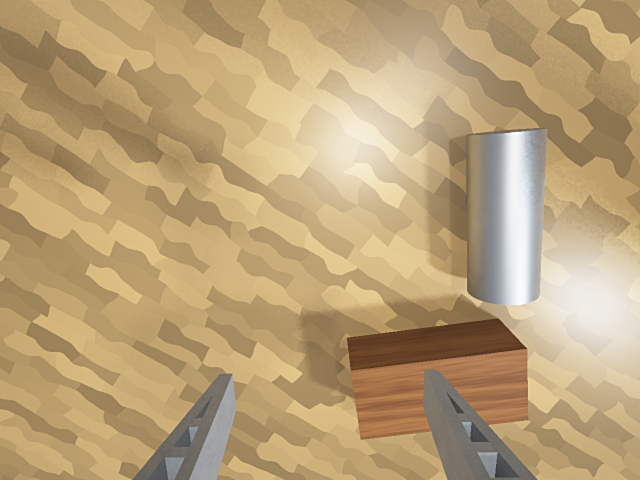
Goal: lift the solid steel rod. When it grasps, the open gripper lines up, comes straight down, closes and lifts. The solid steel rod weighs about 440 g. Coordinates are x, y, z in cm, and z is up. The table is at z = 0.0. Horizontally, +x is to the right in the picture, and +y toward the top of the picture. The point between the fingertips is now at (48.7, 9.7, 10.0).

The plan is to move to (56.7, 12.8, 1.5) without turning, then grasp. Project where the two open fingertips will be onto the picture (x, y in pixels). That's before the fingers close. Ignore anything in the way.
(446, 214) and (559, 212)

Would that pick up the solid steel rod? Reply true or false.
true
